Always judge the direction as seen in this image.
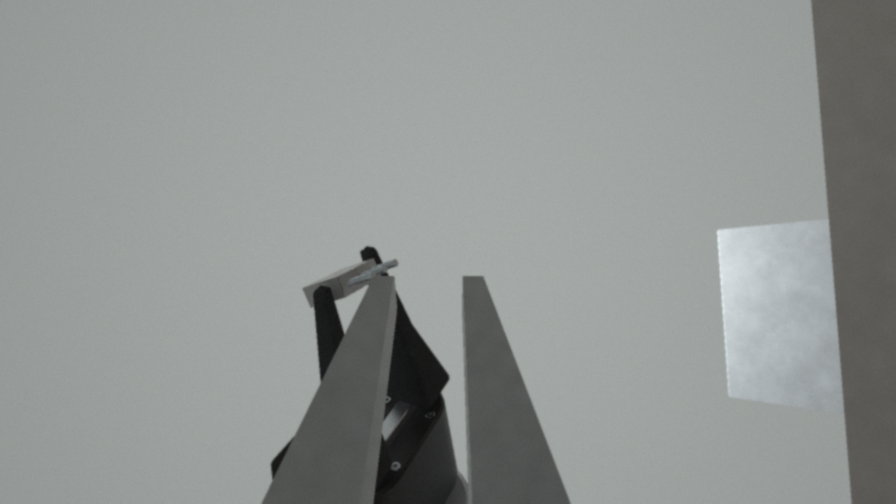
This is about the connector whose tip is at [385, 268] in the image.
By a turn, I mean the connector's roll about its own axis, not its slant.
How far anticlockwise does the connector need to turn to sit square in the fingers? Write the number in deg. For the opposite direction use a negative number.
12
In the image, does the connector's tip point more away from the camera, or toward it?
toward
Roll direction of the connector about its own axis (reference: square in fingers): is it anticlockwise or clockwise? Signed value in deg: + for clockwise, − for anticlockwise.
12
